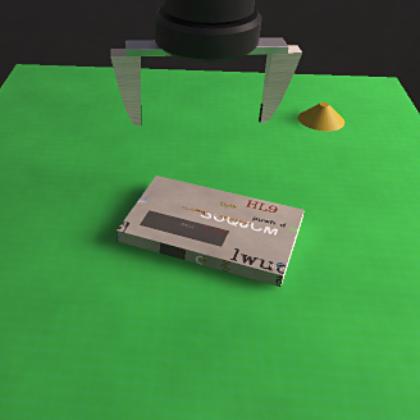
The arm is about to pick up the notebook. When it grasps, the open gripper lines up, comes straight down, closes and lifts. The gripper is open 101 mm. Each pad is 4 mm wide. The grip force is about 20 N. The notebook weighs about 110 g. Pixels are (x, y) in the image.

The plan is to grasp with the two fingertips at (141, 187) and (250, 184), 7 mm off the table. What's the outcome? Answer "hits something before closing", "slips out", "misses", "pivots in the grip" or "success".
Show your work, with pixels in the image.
Way in: clear.
The fingers overlap it by 5 mm from their tips.
They meet a corner or a slope.
That's too steep for friction to hold.
Answer: slips out
